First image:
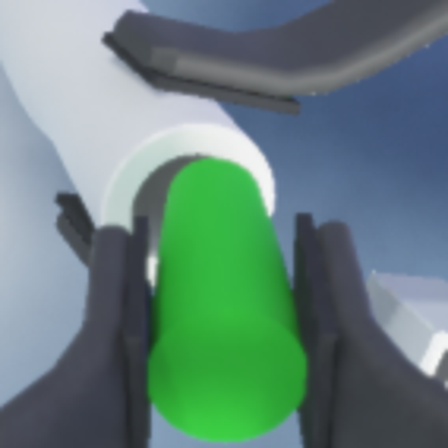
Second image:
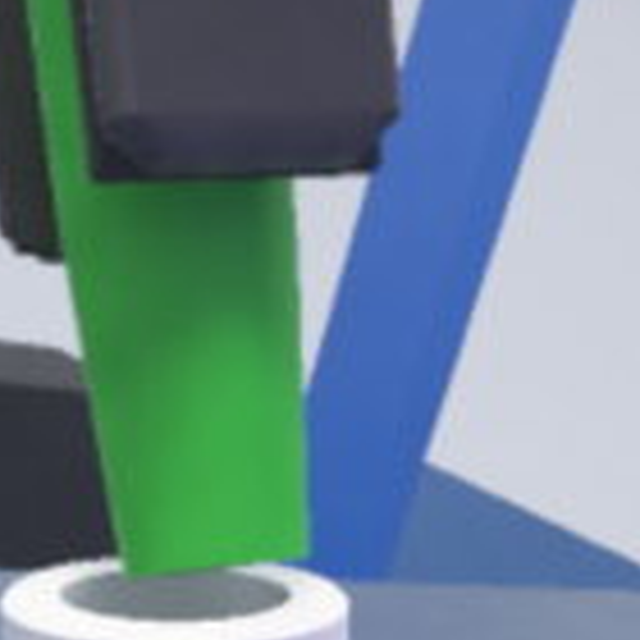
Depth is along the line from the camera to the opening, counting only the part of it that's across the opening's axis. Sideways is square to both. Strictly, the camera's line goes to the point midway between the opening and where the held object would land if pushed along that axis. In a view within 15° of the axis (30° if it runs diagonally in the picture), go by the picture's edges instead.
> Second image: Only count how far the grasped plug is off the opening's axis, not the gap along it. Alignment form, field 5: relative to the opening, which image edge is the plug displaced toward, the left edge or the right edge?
Right edge
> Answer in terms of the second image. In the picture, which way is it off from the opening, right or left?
right
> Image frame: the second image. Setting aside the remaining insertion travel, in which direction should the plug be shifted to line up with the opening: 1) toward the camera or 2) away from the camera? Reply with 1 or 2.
2
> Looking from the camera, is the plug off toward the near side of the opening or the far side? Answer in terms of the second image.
Near side
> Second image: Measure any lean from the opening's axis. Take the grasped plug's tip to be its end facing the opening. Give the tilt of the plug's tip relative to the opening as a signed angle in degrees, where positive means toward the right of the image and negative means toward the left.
+7°
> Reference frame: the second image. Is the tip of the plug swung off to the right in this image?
Yes.
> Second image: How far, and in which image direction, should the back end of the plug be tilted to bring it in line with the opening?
7° to the right
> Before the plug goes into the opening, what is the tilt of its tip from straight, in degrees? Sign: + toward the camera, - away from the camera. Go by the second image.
+14°
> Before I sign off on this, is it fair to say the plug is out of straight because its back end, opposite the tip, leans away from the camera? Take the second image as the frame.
Yes
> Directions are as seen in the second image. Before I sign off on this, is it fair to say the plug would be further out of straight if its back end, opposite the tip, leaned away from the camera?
Yes
